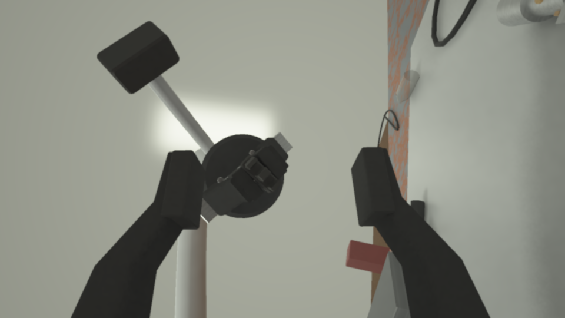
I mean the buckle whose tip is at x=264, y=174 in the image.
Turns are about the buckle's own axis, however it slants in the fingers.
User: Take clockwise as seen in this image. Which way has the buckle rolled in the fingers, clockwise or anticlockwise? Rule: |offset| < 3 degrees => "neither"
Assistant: anticlockwise

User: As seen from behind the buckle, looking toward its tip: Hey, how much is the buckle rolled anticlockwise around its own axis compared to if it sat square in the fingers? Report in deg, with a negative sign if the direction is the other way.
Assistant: -5
